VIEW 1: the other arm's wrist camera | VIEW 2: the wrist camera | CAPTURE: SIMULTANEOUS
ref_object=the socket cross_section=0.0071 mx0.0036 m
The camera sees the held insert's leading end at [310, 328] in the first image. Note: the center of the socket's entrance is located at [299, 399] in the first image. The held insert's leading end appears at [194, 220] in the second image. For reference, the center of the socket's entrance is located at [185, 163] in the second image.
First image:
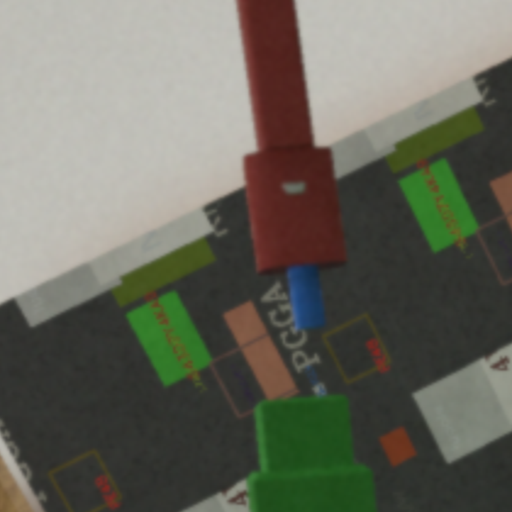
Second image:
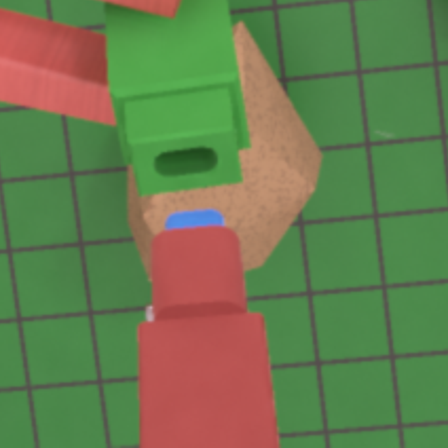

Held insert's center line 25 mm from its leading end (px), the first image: [273, 62]
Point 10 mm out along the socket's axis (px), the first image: [289, 296]
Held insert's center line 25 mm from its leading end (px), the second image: [207, 406]
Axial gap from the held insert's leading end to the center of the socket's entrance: 6.8 mm
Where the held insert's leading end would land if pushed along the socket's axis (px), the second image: [189, 176]
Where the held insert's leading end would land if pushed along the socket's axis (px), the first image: [317, 398]
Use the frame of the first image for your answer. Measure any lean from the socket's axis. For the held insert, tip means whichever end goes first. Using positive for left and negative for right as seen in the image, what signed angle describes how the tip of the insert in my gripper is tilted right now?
-2.5°
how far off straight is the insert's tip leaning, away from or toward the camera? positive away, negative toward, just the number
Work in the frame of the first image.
+1.7°
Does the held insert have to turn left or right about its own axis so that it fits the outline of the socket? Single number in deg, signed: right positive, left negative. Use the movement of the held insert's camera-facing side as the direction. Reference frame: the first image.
1.5
